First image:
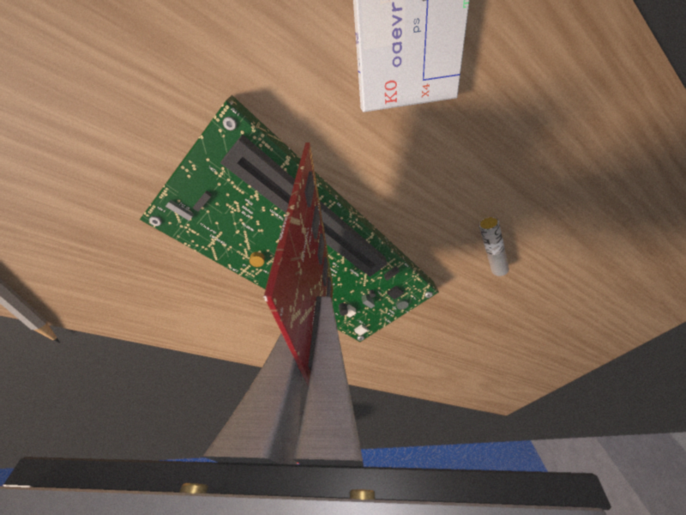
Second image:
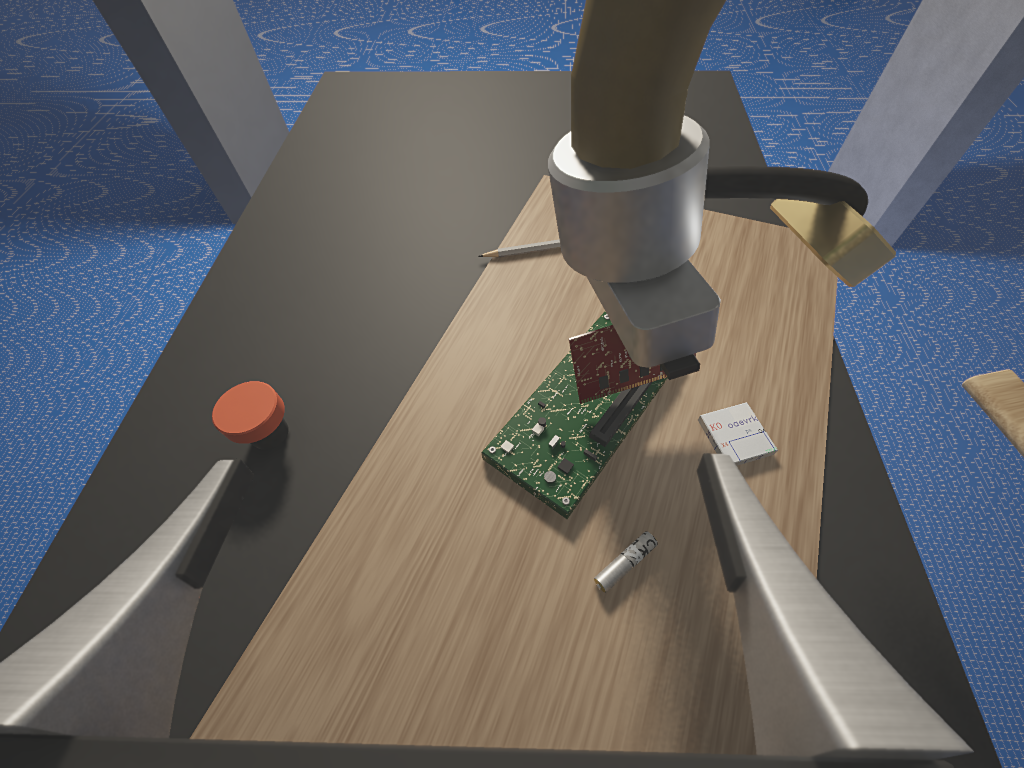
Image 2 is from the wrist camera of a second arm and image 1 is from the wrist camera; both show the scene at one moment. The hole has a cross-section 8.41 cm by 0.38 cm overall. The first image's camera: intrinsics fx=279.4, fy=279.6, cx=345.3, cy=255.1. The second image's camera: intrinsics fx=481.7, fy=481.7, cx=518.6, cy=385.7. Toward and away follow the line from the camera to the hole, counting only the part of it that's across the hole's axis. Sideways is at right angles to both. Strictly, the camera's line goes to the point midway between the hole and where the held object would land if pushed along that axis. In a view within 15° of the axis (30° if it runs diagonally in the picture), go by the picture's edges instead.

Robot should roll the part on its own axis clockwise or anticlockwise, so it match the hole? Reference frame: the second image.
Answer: anticlockwise
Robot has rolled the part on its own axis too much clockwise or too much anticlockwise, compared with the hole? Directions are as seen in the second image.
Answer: clockwise
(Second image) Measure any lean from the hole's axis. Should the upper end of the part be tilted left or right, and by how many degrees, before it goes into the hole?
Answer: Right, 12 degrees
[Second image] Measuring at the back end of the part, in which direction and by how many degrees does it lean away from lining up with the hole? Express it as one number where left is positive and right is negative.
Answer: +12°
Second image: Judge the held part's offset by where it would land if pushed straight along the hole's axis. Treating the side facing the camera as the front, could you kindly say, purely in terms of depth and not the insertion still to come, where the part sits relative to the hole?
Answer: In front of it
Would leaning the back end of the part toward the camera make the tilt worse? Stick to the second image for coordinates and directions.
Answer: No
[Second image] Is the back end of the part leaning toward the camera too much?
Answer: No
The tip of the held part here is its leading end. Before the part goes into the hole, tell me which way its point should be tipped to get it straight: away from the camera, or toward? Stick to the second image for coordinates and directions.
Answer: Away
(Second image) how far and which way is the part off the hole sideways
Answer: 1 mm right
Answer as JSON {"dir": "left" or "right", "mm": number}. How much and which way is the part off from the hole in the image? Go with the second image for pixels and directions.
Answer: {"dir": "right", "mm": 1}
